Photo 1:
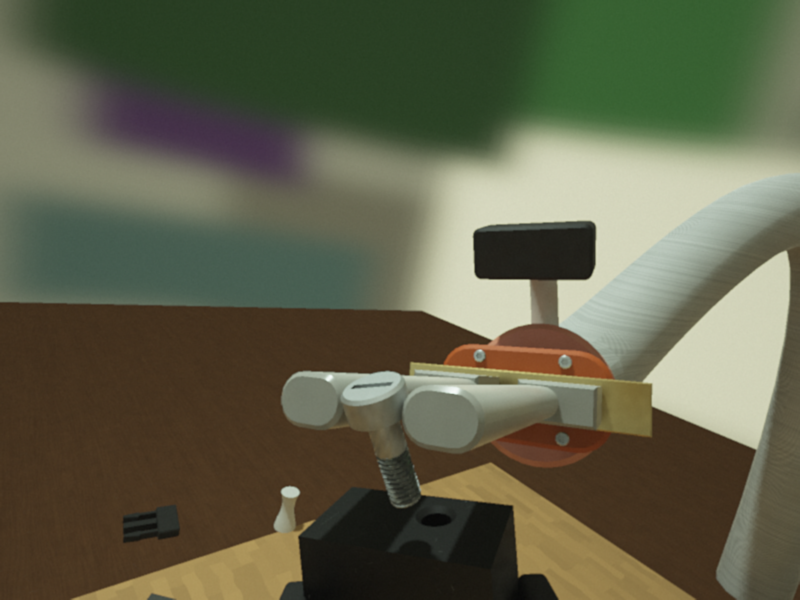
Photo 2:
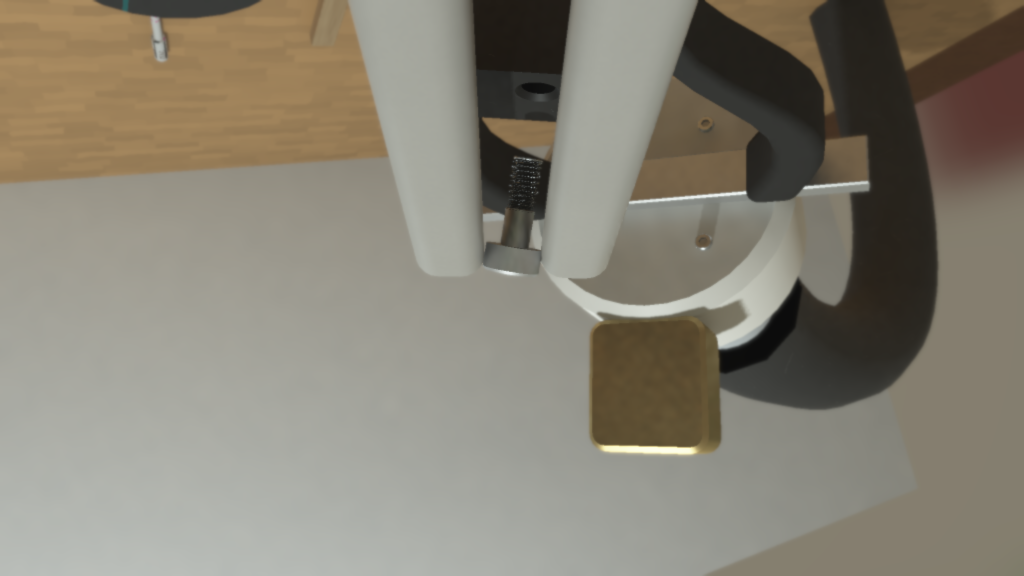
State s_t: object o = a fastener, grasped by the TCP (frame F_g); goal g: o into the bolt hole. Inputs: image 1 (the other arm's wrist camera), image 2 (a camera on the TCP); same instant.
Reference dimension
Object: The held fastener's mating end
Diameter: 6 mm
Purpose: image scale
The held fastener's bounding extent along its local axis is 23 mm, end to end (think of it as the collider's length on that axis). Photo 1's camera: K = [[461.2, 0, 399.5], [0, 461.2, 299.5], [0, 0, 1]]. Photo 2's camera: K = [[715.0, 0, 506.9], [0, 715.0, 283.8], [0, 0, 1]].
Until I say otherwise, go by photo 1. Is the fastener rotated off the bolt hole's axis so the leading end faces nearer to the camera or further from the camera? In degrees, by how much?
11° further
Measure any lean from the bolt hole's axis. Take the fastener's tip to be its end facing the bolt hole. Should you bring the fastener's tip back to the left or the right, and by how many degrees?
The left, 10°
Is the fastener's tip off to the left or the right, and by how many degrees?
The right, 10°
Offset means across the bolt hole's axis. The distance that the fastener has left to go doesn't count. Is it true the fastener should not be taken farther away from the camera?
No
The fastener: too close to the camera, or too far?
Too close
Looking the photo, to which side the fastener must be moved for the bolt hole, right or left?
Right
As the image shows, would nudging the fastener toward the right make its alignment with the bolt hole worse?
No
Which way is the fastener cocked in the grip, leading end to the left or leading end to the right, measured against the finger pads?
right
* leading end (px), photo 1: (406, 497)
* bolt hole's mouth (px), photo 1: (435, 515)
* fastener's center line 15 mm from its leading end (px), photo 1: (384, 425)
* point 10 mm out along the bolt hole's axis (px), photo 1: (431, 467)
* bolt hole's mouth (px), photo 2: (537, 92)
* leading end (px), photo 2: (528, 158)
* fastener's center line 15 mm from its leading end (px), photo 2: (516, 233)
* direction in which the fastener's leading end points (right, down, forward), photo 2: [0.16, -0.98, -0.11]
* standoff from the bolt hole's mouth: 9.0 mm
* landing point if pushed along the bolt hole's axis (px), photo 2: (532, 115)
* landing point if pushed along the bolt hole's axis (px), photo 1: (410, 545)
